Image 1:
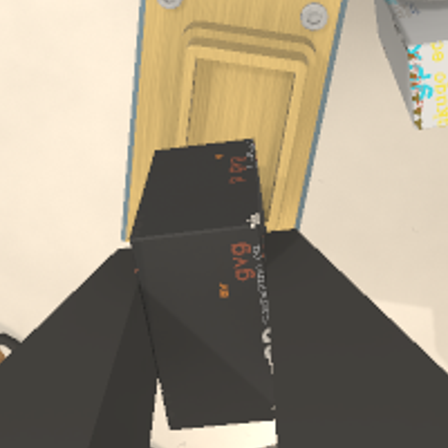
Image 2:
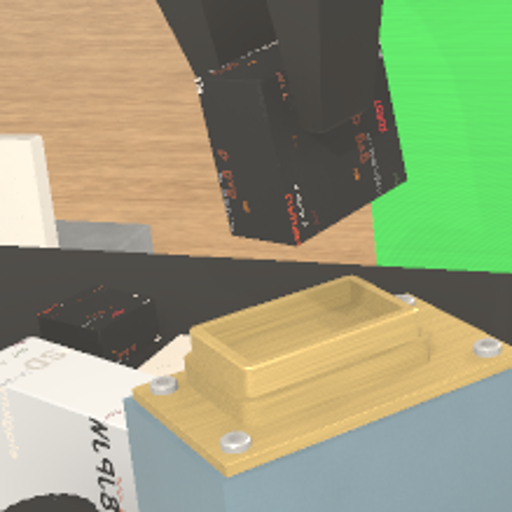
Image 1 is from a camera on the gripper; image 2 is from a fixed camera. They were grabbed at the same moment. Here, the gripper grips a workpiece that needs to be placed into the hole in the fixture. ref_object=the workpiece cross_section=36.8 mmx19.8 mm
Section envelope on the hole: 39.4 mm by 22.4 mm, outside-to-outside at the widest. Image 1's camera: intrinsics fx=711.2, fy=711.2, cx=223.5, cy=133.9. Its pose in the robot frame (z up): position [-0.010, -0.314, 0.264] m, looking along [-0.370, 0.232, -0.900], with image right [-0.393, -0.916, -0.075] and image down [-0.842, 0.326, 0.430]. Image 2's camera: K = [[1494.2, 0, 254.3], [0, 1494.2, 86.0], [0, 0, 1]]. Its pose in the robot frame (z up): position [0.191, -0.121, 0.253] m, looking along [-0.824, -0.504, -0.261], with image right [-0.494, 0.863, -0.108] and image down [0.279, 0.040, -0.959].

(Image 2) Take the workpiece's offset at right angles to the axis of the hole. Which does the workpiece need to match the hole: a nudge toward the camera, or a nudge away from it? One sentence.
It needs a nudge toward the camera.
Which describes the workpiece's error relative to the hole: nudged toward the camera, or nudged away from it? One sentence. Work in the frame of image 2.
It's nudged away from the camera.
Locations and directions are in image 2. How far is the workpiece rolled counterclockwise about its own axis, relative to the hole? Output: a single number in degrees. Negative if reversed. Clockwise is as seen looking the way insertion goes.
16
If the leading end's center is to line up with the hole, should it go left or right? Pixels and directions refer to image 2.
Left
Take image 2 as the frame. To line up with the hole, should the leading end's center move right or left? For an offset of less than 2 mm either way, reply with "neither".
Left
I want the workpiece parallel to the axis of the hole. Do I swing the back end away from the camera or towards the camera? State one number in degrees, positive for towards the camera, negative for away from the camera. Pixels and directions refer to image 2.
0
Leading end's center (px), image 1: (217,226)
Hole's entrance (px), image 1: (233,144)
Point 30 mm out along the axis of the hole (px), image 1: (224,212)
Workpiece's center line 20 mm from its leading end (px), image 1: (214,278)
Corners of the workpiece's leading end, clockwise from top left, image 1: (155,149), (254,137), (275,296), (184,306)
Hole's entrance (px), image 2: (302,318)
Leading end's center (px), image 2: (321,208)
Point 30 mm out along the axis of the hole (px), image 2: (289,191)
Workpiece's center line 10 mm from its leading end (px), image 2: (311,166)
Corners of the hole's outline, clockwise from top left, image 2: (201,328), (349,279), (404,308), (250,362)
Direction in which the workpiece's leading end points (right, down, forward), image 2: [0.21, 0.94, 0.26]
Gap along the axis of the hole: 2.4 cm
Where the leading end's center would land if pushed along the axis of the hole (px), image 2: (331,310)
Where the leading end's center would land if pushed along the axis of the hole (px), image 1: (226,169)
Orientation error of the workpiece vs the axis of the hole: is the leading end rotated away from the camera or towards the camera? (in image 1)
Away
